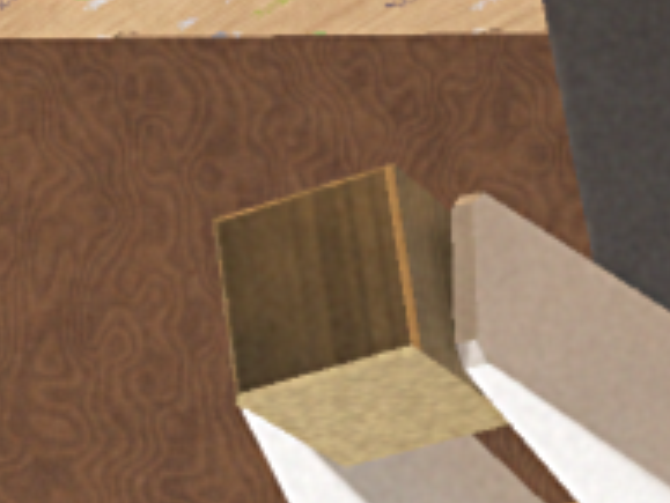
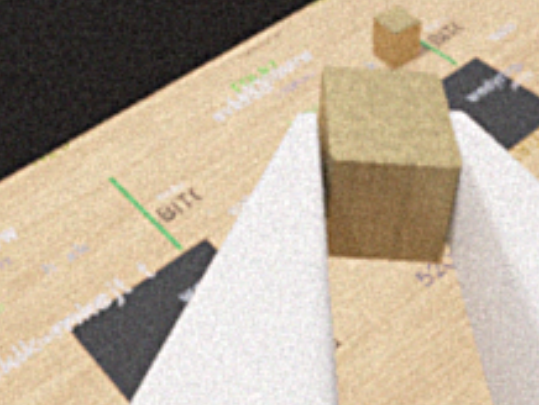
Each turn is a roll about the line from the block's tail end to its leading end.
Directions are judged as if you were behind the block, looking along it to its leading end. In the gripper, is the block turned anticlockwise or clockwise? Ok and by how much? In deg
clockwise, 4.6°
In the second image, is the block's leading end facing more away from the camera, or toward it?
away
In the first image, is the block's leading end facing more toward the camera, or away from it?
toward
